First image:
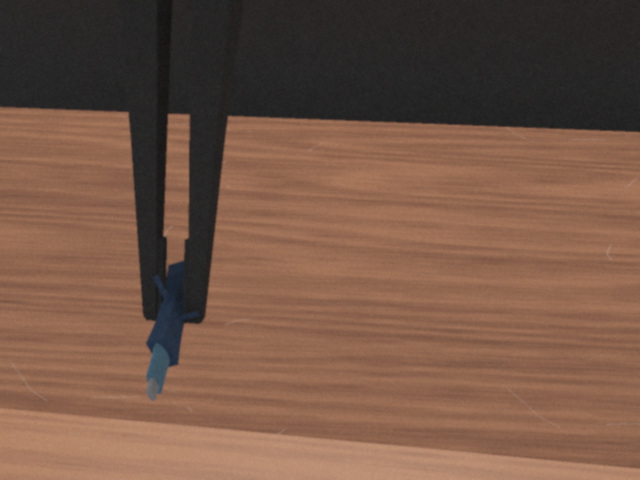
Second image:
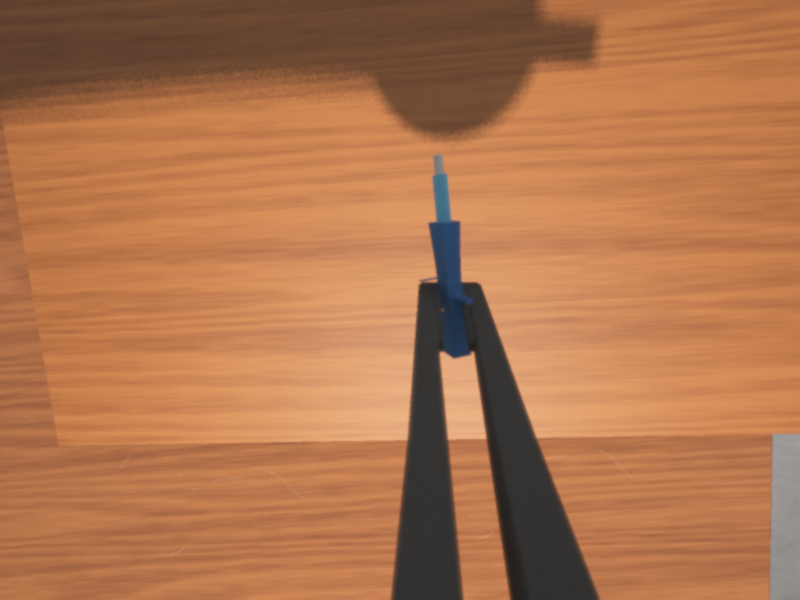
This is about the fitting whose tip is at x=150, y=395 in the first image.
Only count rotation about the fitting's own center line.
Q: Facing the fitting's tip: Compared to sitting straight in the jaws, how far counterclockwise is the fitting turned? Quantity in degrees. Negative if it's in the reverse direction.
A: +17.8
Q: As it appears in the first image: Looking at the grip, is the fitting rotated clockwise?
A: no
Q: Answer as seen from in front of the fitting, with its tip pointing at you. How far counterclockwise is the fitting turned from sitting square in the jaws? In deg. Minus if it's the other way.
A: +17.8
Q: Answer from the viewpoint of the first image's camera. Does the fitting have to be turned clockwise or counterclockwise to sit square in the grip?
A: clockwise
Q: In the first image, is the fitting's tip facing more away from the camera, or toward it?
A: toward
